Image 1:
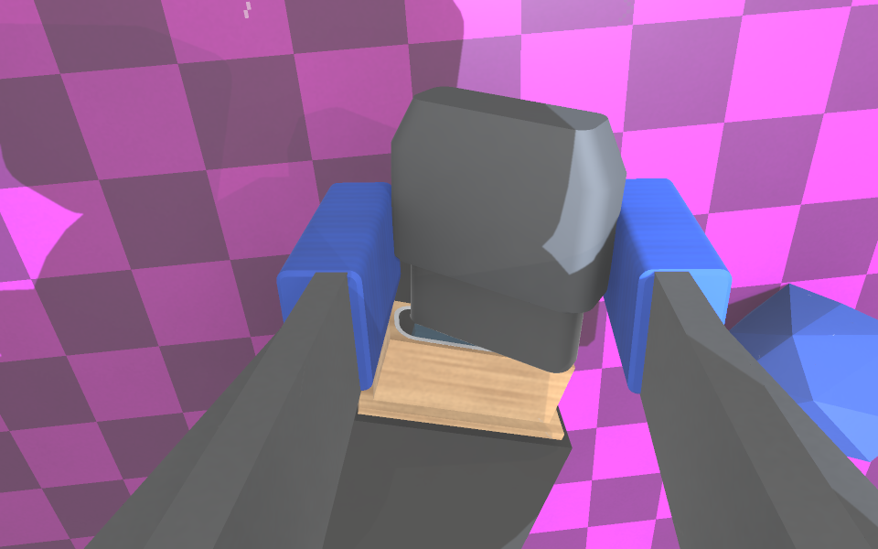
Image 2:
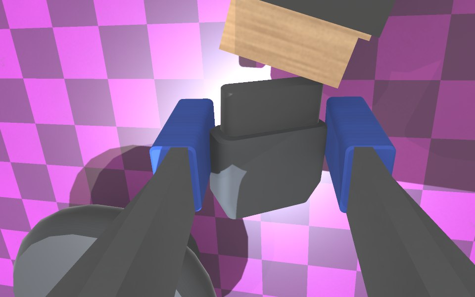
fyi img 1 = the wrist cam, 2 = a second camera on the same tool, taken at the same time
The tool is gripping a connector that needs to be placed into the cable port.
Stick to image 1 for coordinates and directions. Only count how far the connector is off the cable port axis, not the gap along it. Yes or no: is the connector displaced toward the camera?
Yes
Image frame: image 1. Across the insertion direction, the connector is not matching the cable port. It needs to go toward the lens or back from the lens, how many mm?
Back from the lens, 4.9 mm.
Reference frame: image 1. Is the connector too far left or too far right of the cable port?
right
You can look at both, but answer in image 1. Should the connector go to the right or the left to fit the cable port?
It should go to the left.
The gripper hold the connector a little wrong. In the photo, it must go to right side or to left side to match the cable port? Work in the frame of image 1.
Left side
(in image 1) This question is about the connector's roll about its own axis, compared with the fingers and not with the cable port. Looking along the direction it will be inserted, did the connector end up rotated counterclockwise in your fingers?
No
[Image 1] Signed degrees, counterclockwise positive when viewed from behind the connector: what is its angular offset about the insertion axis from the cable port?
-37
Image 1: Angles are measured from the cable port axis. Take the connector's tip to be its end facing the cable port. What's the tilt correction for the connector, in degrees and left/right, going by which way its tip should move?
13° left
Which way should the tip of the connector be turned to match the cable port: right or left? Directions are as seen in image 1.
Left
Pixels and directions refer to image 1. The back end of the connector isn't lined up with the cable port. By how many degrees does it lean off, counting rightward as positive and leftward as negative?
-13°
